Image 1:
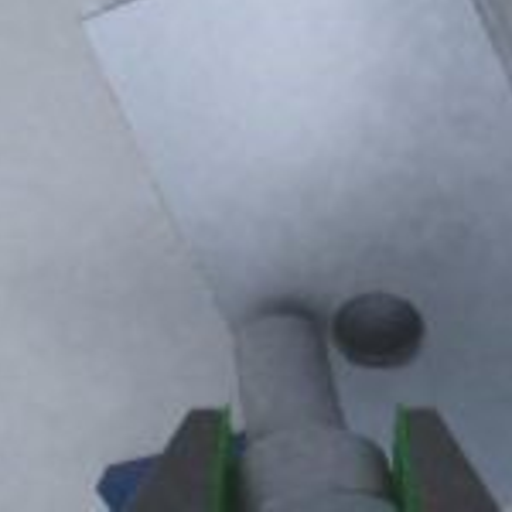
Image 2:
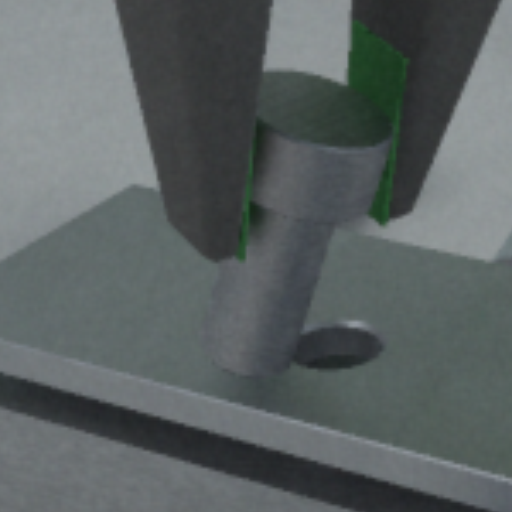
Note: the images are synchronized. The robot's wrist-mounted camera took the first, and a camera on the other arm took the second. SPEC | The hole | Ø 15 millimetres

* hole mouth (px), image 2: x=334, y=344
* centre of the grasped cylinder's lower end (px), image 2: x=244, y=355
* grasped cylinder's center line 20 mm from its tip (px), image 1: x=294, y=425
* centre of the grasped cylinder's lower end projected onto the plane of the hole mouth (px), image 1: x=279, y=332
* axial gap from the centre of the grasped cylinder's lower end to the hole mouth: 4 mm
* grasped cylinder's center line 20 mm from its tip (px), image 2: x=276, y=244
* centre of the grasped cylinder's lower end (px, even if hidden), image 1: x=277, y=341
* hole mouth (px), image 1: x=377, y=334
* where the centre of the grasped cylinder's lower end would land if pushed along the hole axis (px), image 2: x=246, y=376
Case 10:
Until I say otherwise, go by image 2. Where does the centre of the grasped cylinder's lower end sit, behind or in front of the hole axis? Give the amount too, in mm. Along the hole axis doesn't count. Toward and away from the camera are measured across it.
8 mm in front
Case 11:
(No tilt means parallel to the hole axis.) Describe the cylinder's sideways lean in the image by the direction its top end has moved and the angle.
Right, 18.5°
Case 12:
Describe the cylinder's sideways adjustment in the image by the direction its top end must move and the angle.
Left, 18.5°
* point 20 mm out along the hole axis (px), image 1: x=374, y=393
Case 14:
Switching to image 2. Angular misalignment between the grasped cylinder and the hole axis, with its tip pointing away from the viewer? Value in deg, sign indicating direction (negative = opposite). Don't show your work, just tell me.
5.9
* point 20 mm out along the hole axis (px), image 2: x=325, y=228
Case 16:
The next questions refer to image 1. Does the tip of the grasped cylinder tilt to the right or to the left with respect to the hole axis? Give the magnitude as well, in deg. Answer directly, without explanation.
14.6° left
